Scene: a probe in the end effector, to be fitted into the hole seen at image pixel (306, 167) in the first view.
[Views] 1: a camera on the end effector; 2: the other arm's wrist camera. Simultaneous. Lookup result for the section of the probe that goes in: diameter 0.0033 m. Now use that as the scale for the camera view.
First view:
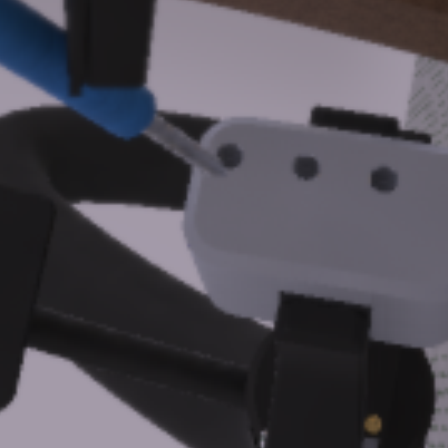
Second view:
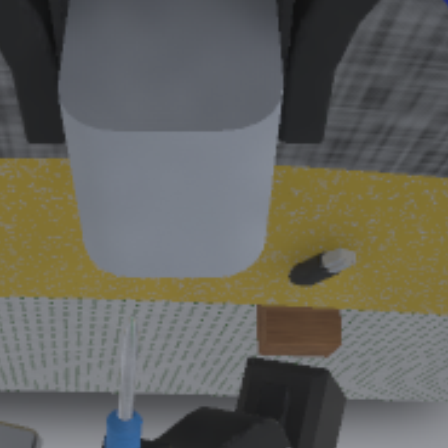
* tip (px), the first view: (225, 175)
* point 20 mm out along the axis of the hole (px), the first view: (302, 123)
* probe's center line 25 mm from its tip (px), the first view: (151, 124)
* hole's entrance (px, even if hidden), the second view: (208, 183)
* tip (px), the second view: (132, 315)
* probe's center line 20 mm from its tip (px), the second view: (127, 386)
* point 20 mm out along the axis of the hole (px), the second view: (206, 248)
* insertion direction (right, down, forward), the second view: [0.00, -0.39, -0.92]
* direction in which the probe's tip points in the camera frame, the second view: [0.10, -0.65, -0.75]
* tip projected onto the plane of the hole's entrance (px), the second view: (123, 228)
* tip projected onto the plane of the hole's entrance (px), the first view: (240, 232)

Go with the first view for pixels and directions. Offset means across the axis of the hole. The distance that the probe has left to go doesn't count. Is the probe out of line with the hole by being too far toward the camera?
Yes

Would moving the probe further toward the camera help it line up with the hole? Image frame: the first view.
No

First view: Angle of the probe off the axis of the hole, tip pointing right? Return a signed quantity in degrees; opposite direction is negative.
19

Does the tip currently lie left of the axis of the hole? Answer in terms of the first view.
yes

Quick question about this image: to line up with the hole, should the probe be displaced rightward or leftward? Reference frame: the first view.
It should be displaced rightward.

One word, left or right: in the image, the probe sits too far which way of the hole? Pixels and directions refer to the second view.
left
